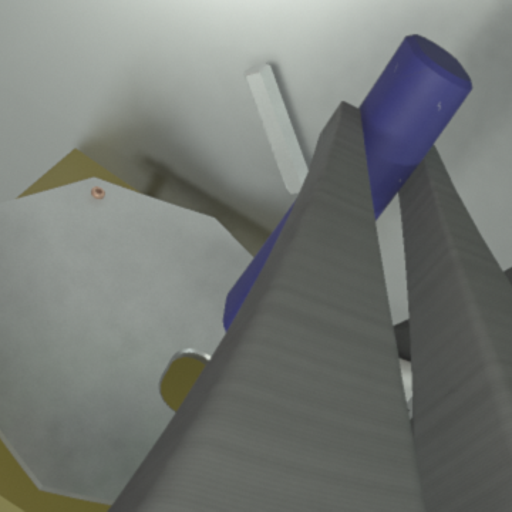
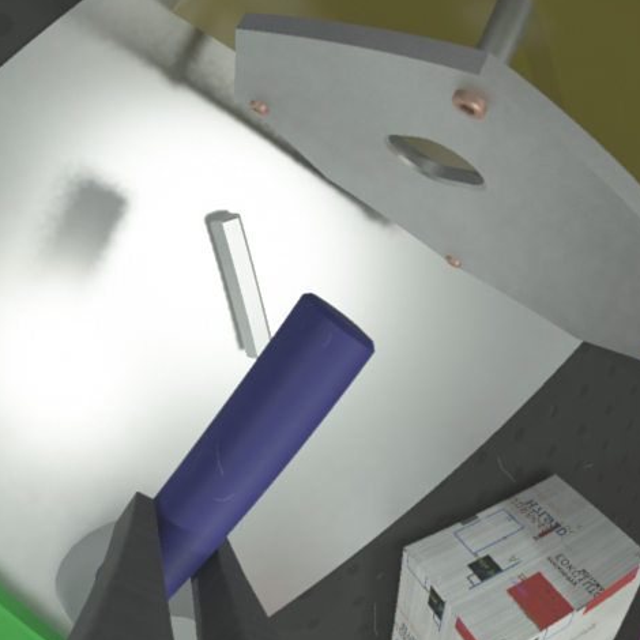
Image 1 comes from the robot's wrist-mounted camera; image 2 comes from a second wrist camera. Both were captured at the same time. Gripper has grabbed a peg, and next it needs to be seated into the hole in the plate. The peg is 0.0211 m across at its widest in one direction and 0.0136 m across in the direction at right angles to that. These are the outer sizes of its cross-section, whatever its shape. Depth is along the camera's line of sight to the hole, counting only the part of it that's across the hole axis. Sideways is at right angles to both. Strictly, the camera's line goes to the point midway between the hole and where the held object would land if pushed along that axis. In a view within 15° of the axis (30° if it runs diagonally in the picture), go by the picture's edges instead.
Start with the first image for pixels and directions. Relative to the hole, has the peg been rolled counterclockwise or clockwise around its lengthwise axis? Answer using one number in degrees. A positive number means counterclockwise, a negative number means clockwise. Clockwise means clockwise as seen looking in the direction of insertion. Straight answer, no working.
11

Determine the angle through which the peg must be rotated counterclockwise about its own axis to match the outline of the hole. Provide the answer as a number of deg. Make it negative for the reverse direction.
-11

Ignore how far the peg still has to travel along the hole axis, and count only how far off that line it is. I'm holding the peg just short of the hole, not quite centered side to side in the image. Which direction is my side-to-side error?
Rightward.

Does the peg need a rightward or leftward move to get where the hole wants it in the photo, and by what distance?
Leftward, 0.9 mm

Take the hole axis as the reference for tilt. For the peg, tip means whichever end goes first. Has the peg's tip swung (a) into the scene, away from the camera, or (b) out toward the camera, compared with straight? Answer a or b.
b

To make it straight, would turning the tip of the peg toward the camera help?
No
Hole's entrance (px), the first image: (191, 382)
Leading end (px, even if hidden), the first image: (247, 322)
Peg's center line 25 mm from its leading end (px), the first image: (300, 254)
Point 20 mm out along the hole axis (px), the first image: (221, 347)
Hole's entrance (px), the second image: (433, 162)
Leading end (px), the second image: (341, 315)
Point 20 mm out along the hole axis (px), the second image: (382, 254)
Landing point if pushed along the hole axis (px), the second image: (430, 159)
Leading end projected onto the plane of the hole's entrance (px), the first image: (194, 383)

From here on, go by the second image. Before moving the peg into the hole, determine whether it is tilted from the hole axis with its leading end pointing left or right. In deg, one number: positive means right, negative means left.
4
